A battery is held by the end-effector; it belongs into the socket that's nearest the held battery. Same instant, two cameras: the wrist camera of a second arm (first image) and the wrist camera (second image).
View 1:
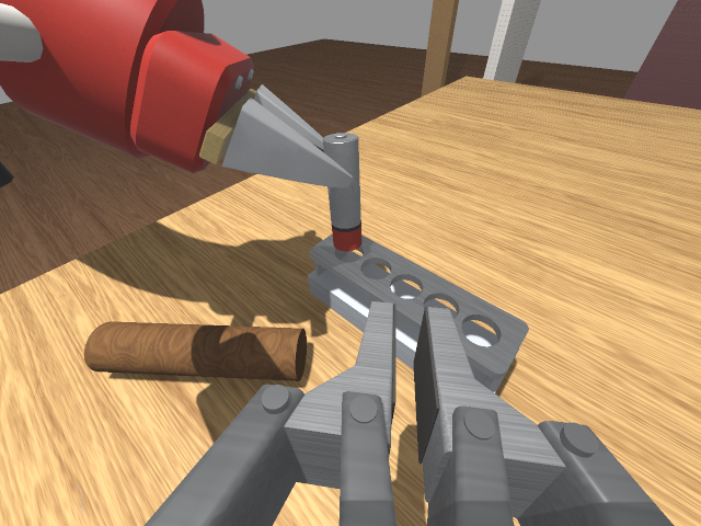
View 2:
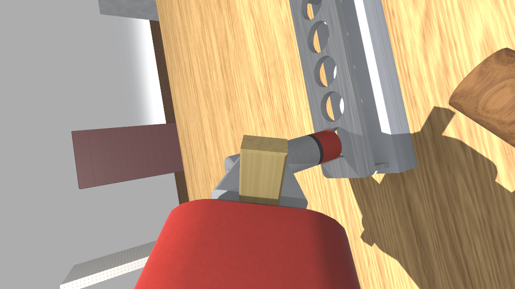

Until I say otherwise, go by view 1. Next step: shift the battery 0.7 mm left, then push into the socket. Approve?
No. That move goes the wrong way. Tilt the battery's rear end 7 deg towards the camera, pivoting on its tip. Move the battery 0.7 mm right. Then guide it straight in.
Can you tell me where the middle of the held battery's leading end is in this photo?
[347, 243]
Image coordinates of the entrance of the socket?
[349, 252]
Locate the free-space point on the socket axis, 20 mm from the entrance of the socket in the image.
[348, 228]
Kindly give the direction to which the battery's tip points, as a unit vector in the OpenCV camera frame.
[0.05, 0.80, 0.60]
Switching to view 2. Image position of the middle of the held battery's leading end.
[330, 144]
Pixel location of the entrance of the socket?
[338, 142]
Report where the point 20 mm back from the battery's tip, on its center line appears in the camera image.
[304, 152]
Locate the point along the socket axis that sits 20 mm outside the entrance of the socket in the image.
[314, 146]
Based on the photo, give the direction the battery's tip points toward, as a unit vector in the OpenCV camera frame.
[0.87, -0.23, 0.43]
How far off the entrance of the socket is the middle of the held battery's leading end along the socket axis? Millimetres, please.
7.8 mm
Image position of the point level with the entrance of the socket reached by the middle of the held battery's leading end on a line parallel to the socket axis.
[339, 142]
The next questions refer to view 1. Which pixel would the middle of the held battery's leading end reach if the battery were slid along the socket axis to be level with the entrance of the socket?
[348, 252]
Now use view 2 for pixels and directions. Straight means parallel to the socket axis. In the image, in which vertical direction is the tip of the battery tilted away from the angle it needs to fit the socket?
Up
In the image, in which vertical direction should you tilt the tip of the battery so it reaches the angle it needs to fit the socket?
Down
